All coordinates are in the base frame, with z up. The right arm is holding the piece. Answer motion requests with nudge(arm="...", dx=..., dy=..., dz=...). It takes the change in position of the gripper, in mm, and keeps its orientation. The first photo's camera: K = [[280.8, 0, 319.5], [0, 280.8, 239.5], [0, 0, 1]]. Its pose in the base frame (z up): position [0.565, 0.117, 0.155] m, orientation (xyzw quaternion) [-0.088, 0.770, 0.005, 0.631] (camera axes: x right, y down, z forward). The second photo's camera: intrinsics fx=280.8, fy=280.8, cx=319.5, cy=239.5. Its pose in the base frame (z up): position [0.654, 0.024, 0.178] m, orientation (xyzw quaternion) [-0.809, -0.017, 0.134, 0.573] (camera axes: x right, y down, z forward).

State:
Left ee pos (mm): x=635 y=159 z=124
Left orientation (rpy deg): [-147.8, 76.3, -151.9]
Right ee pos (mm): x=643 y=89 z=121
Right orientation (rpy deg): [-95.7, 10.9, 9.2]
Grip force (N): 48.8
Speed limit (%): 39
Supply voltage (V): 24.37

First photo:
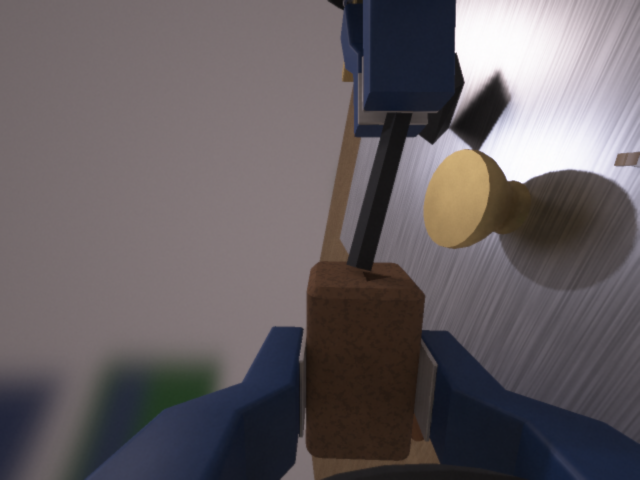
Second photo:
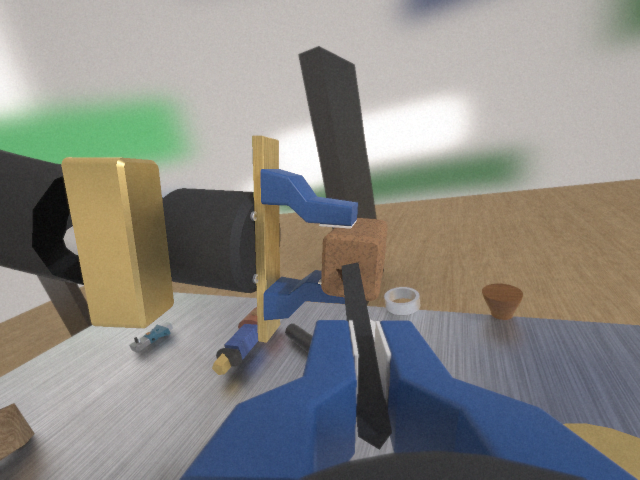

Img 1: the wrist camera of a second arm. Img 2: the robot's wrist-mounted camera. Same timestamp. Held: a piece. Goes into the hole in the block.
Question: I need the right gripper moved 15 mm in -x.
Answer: nudge(arm="right", dx=-15, dy=0, dz=0)
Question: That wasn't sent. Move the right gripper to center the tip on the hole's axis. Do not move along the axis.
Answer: nudge(arm="right", dx=-4, dy=0, dz=-3)
